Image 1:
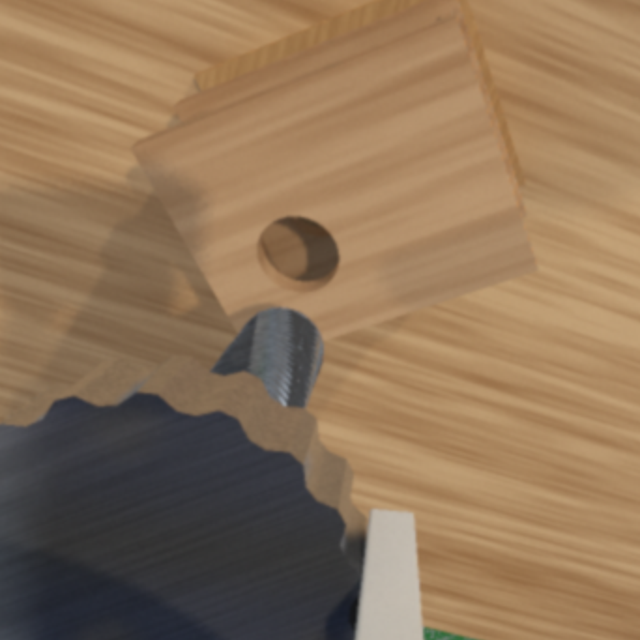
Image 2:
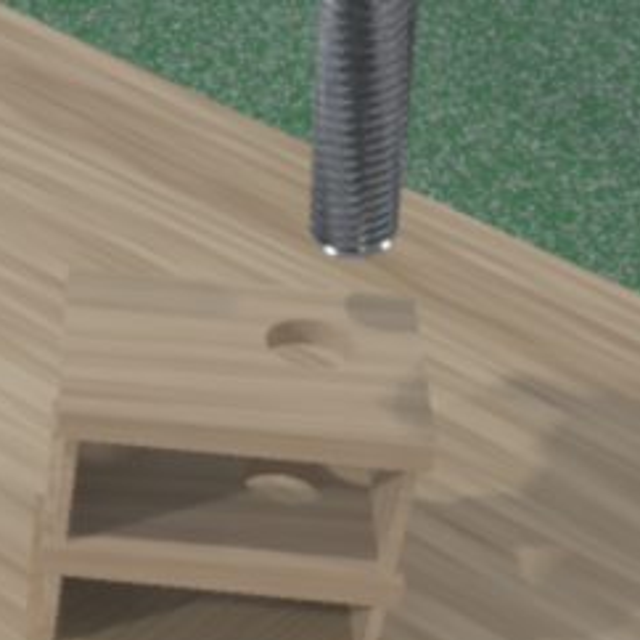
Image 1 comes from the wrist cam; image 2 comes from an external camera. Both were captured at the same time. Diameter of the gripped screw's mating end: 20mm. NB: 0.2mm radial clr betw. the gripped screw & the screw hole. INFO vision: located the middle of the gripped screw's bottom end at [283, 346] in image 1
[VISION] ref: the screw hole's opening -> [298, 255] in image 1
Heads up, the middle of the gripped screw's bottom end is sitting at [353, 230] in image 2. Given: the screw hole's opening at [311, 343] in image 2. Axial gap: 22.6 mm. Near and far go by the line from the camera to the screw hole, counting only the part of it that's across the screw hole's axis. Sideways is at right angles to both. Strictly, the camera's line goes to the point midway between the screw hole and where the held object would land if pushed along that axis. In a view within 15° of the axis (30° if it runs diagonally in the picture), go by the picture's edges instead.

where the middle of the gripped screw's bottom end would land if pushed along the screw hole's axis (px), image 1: [297, 302]
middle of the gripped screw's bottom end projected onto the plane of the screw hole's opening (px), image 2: [335, 318]
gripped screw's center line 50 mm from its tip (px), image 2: [364, 47]
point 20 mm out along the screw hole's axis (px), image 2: [326, 265]
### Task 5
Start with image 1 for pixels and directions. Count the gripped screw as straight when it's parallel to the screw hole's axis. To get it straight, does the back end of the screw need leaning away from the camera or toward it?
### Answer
Away from the camera
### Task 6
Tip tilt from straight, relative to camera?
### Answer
15.3° away from the camera.
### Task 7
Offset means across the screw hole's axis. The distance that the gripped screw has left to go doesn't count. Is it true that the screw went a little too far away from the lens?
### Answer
Yes
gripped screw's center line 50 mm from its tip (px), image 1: [244, 418]
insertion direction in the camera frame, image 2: [-0.03, 0.78, 0.63]
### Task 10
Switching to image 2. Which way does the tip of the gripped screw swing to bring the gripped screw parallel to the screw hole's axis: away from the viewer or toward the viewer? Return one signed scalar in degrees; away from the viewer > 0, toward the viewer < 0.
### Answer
-14.6
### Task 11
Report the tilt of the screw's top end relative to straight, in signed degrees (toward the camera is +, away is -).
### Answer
+14.6°
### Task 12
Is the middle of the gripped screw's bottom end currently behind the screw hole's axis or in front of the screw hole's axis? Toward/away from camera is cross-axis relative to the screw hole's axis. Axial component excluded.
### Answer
behind
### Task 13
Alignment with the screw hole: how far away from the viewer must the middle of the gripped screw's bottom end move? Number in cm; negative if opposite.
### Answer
-1.26
